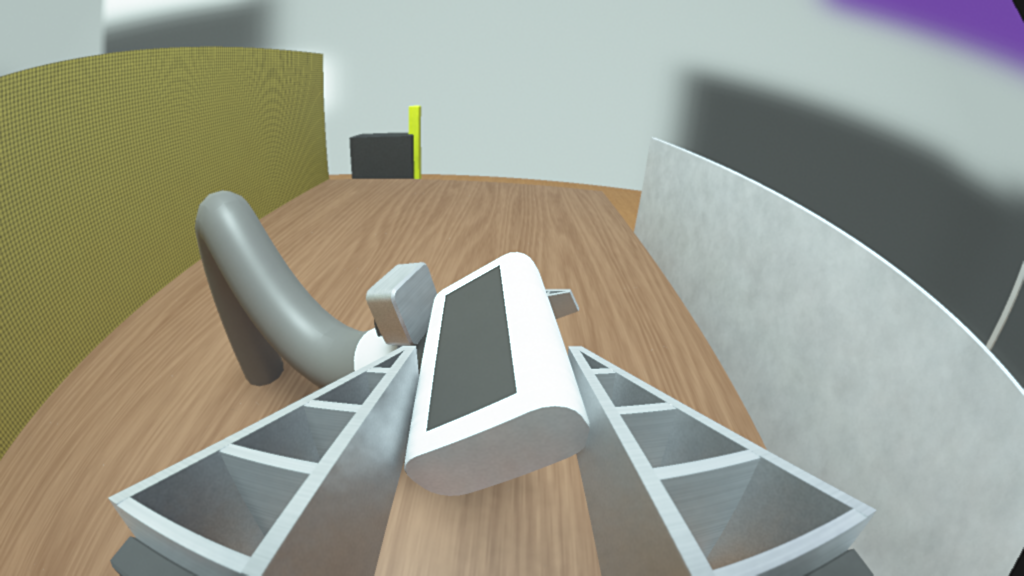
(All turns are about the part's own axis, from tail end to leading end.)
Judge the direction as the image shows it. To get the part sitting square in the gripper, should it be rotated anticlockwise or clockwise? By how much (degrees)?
Clockwise, 30.3°
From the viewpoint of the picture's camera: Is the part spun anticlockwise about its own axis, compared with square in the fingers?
Yes
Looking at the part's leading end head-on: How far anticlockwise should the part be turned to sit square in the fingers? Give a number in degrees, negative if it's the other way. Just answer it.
30.3
